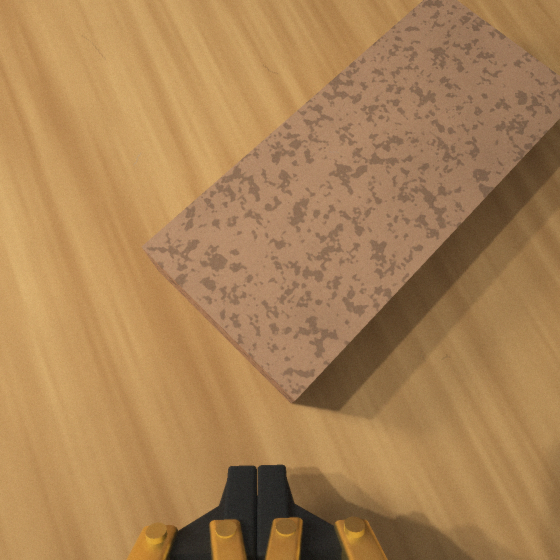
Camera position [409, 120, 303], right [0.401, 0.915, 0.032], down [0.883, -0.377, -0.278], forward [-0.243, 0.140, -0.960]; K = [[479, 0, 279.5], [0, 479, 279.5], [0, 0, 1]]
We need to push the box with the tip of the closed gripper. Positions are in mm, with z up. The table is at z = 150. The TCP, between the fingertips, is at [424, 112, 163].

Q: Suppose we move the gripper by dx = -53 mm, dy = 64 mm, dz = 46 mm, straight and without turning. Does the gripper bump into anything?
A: No.

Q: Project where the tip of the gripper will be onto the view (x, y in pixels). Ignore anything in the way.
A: [429, 152]

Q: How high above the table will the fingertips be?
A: 59 mm
